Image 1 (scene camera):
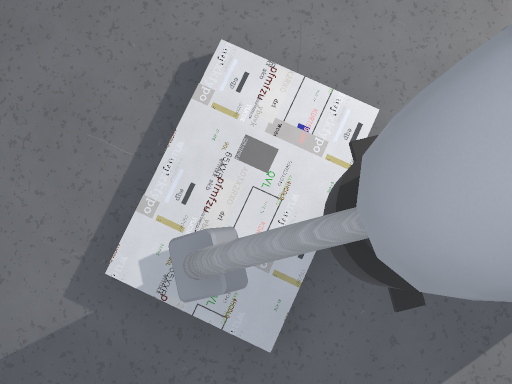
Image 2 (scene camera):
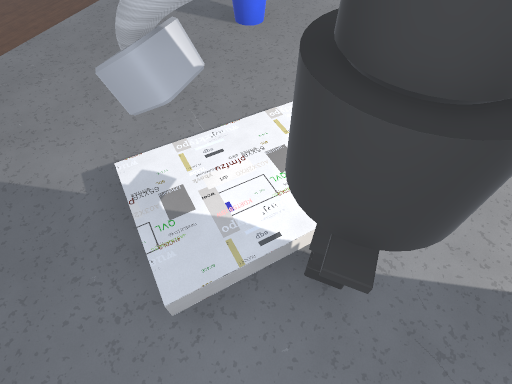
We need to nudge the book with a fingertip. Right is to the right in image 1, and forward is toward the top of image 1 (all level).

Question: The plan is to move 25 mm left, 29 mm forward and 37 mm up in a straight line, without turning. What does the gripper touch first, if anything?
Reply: The book
